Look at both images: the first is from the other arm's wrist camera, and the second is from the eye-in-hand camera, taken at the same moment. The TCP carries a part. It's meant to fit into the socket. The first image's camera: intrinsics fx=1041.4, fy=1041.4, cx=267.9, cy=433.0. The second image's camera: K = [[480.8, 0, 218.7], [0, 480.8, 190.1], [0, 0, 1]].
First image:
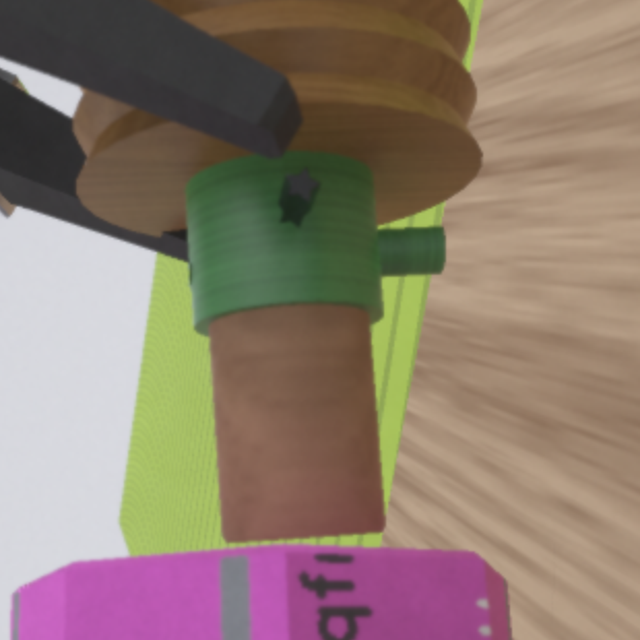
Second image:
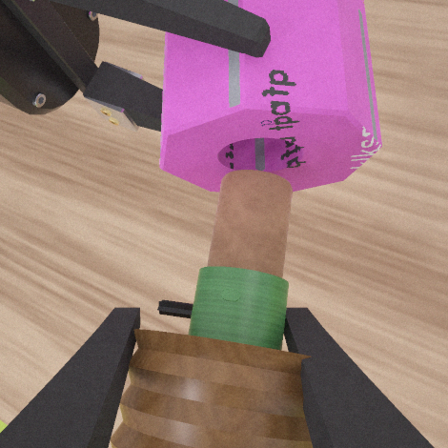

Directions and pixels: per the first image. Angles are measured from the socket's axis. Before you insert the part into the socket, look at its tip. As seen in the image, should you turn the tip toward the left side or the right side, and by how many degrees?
The left side, 2 degrees
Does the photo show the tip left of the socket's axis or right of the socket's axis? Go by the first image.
Right
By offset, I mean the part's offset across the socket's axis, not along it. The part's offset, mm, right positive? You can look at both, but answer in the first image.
7.8 mm
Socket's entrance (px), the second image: x=260, y=156
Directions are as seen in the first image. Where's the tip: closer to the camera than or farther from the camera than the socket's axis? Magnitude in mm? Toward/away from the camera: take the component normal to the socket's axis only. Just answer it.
1.5 mm closer
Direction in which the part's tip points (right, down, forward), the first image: [0.07, 0.99, -0.10]
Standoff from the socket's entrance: 4.3 mm
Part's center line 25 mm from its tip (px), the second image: x=243, y=277
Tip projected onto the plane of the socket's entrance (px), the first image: x=306, y=575
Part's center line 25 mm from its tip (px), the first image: x=289, y=323
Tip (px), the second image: x=257, y=183
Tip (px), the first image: x=304, y=538
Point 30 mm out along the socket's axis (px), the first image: x=231, y=333
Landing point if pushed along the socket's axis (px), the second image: x=256, y=168
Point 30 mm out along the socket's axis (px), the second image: x=264, y=276
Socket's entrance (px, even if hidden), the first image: x=238, y=579
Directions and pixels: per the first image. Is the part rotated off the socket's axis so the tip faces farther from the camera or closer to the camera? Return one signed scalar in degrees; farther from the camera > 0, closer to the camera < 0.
9
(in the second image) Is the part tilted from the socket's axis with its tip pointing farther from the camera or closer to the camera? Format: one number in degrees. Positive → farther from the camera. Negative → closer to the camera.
1
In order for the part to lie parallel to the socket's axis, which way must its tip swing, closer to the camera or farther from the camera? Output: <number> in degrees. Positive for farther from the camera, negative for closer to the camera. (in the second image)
-1
